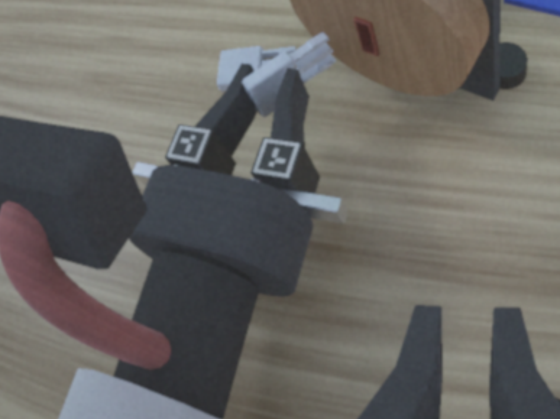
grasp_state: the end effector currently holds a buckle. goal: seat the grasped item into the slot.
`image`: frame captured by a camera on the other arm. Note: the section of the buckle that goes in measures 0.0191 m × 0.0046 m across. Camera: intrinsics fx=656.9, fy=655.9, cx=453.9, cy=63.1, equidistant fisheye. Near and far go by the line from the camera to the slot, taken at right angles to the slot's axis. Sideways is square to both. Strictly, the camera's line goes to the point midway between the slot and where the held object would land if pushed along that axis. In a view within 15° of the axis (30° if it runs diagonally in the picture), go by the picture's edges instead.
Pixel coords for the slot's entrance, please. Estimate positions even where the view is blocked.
(365, 38)
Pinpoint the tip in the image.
(329, 47)
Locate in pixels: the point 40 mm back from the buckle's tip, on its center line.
(256, 97)
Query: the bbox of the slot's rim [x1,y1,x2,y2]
[356, 22, 374, 54]
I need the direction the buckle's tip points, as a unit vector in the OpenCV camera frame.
[0.74, -0.55, 0.38]
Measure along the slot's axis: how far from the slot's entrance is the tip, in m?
0.004 m
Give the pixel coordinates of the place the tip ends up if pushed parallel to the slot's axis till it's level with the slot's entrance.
(333, 41)
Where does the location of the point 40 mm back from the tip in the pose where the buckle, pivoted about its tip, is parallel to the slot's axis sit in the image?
(281, 117)
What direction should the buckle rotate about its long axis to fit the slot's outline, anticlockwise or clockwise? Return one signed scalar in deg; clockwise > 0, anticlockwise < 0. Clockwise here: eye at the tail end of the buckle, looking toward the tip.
3.0
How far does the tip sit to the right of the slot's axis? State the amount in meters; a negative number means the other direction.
-0.011
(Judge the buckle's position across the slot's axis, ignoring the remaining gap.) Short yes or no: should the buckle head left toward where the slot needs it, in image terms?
No
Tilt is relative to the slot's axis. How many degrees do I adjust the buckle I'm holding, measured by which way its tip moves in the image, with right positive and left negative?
-20.7°
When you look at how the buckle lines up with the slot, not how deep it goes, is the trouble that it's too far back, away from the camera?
Yes
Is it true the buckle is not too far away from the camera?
No
